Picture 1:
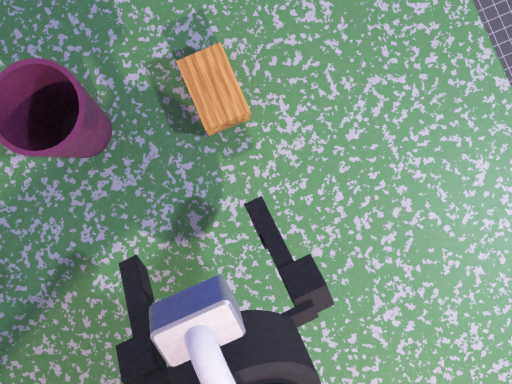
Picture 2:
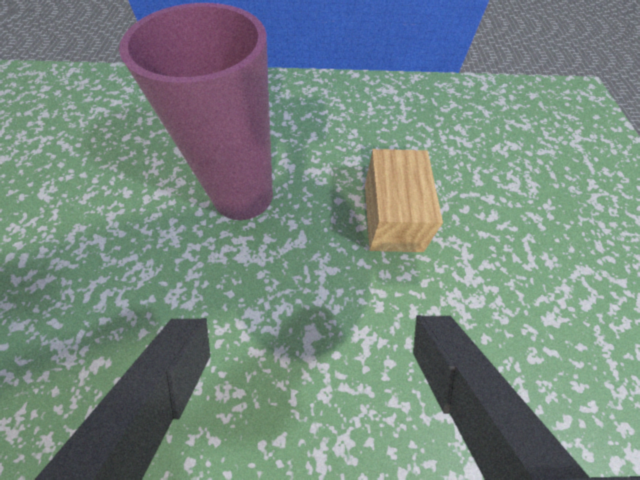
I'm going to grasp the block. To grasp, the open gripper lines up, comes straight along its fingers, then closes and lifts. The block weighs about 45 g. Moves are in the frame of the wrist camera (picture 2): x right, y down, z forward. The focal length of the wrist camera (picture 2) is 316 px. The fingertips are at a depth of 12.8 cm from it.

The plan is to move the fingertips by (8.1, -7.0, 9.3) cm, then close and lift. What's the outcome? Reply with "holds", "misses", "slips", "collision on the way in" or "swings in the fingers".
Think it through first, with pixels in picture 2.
Open fingertips: (372, 195) and (490, 194)
Their height above the table: 1.3 cm
Way in: a finger hits the block at (384, 218).
Answer: collision on the way in

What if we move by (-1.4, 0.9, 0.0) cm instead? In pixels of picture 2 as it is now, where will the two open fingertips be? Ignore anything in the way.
(174, 359) and (379, 356)

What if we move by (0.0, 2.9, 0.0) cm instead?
(209, 408) and (414, 404)

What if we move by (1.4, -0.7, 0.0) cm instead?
(244, 320) and (449, 317)
